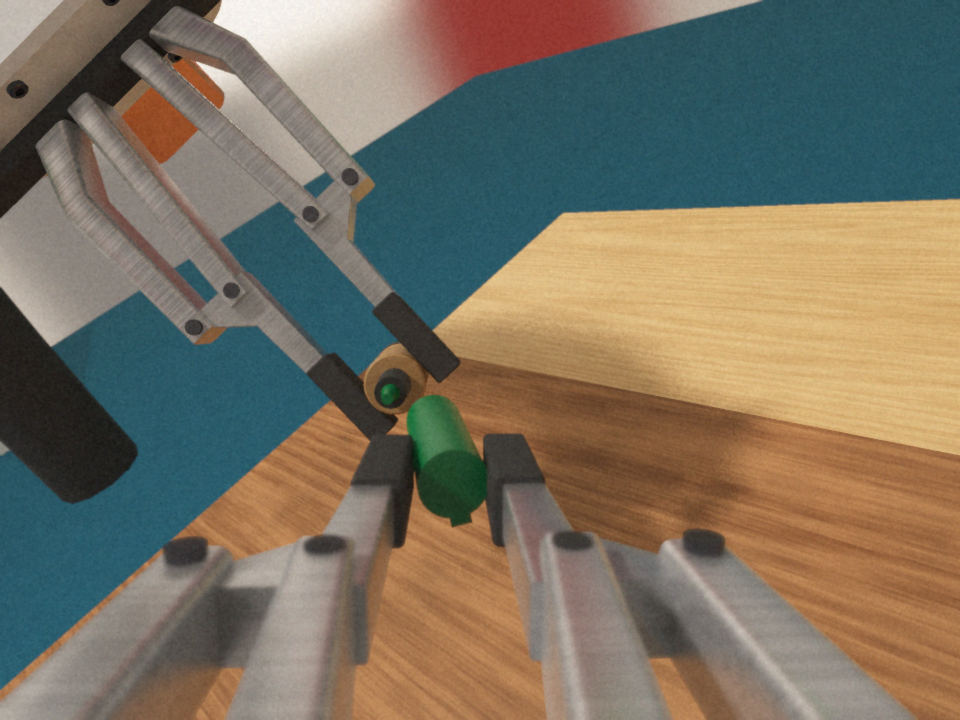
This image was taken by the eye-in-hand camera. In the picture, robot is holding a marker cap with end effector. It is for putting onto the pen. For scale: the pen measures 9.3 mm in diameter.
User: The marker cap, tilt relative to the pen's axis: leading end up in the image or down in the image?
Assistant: up
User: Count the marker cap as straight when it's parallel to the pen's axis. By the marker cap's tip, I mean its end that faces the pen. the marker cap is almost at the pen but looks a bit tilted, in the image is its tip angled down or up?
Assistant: its tip is angled up.
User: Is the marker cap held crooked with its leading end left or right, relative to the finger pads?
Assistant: left
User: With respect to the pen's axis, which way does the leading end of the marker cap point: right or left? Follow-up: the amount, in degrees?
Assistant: 6 degrees left
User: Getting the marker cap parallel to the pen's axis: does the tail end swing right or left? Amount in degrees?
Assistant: 6 degrees left
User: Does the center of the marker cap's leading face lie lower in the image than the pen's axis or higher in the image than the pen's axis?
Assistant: lower
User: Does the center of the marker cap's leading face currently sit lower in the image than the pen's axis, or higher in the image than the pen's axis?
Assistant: lower
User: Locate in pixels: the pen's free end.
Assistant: x=387, y=399
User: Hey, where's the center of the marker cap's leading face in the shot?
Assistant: x=433, y=420
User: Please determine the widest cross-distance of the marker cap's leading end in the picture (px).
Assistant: 55
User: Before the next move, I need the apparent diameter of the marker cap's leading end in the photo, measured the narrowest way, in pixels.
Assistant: 52
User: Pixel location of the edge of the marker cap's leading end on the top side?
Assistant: x=433, y=394
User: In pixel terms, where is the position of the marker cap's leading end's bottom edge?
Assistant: x=433, y=446
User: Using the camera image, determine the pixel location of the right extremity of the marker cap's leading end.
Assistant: x=460, y=419
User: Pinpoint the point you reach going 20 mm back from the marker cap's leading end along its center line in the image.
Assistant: x=442, y=447
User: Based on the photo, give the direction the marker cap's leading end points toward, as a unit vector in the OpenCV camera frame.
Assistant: [-0.15, -0.20, 0.97]
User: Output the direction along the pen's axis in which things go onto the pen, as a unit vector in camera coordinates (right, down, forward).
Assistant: [-0.04, -0.13, 0.99]
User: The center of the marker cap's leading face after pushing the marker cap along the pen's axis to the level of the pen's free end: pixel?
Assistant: x=433, y=417
